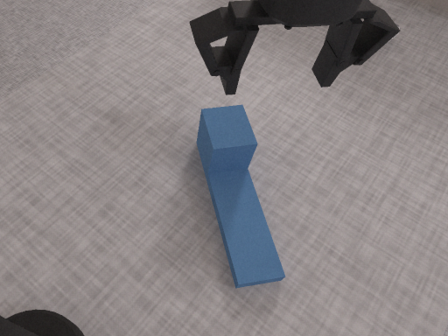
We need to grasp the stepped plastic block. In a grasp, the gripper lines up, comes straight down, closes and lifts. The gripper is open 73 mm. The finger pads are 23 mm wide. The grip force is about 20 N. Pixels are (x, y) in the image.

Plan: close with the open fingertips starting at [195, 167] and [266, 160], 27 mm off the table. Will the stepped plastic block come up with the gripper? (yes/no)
yes
